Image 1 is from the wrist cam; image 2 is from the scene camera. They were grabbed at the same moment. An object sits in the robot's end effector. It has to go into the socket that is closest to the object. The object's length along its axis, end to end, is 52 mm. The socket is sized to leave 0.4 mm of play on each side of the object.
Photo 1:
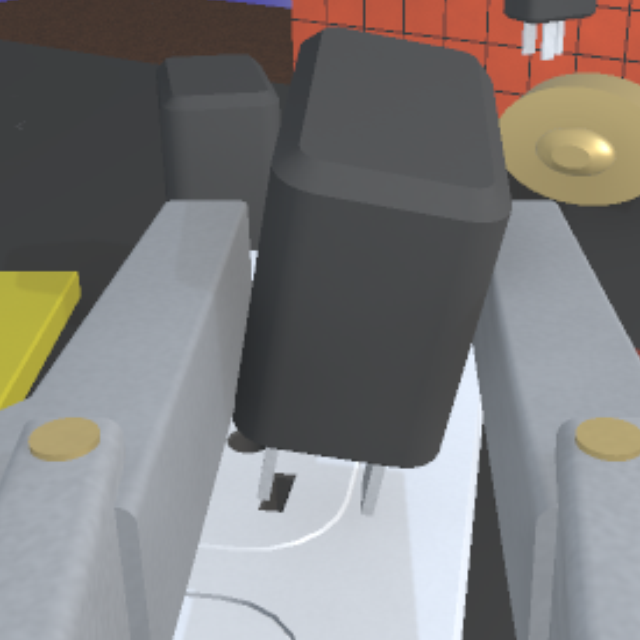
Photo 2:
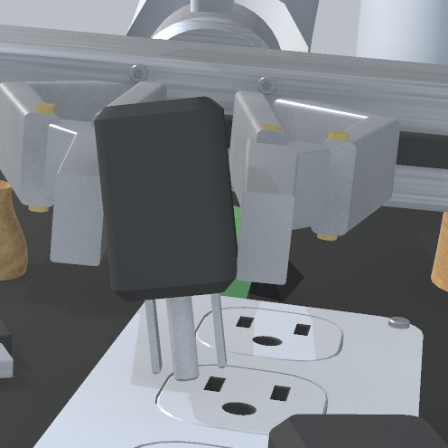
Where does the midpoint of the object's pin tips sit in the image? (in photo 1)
[319, 461]
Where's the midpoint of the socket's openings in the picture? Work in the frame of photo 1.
[239, 464]
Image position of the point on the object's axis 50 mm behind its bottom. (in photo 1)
[396, 112]
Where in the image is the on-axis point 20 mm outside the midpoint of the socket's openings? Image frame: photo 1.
[231, 329]
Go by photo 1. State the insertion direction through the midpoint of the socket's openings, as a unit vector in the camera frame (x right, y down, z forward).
[-0.01, 0.92, 0.39]
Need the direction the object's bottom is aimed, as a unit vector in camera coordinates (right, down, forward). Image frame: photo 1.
[-0.19, 0.83, 0.52]
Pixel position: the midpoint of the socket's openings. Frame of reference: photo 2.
[243, 397]
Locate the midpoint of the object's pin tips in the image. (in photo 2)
[188, 373]
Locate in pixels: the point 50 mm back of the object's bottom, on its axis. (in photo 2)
[161, 111]
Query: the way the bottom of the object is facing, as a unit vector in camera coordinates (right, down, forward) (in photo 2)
[0.10, 0.99, 0.04]
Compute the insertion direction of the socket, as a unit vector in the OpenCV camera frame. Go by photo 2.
[-0.07, 0.97, 0.21]
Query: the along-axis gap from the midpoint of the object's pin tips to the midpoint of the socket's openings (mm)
2.6 mm
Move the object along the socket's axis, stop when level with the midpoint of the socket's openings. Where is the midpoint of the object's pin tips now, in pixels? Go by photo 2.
[187, 386]
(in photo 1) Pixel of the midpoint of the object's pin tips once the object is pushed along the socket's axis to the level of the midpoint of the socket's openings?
[320, 479]
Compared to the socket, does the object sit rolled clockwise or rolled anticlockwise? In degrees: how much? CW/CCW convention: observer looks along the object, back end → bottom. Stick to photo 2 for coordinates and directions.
anticlockwise, 7°
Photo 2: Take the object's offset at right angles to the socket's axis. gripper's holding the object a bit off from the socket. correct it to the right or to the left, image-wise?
to the right
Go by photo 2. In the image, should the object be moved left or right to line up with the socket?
Right
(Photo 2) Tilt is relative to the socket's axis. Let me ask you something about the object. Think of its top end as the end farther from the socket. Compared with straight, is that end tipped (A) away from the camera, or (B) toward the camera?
A
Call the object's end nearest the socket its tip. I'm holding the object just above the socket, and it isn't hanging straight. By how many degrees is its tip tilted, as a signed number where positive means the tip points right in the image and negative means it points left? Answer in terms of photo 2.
11°
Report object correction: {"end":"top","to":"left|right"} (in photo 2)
{"end":"top","to":"right"}
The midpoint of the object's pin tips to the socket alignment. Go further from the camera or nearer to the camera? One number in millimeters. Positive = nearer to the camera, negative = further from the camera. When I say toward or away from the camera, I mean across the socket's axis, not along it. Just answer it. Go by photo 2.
3.1
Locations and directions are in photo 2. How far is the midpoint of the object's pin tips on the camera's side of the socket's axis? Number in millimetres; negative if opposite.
-3.1
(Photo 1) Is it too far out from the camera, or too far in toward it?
Too far in toward the camera, 4.4 mm.
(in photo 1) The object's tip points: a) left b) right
a
